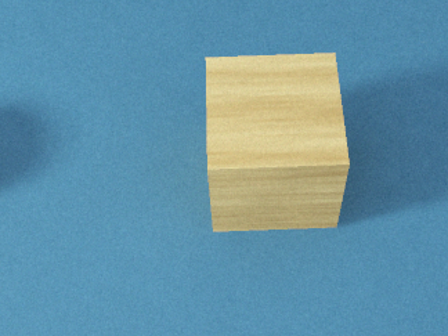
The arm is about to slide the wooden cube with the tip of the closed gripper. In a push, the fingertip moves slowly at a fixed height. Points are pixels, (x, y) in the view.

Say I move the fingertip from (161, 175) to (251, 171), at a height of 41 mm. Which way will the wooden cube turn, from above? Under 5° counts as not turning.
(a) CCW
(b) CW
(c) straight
a
